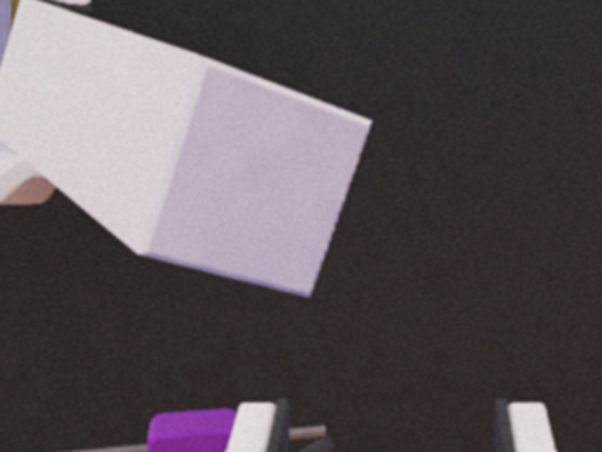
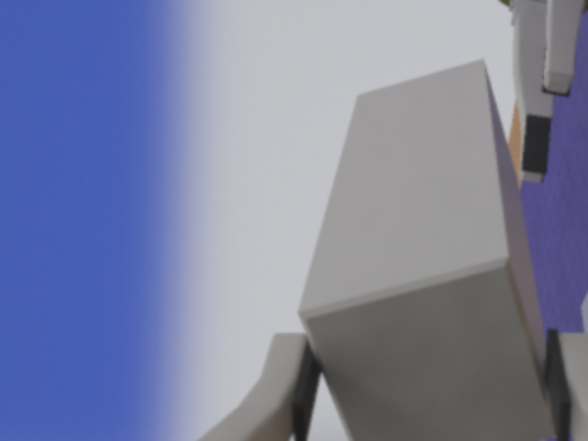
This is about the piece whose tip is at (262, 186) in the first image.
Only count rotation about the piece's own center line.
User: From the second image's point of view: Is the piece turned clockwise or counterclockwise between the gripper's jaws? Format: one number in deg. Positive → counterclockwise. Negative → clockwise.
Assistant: 16
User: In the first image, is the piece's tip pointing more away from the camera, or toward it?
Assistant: toward
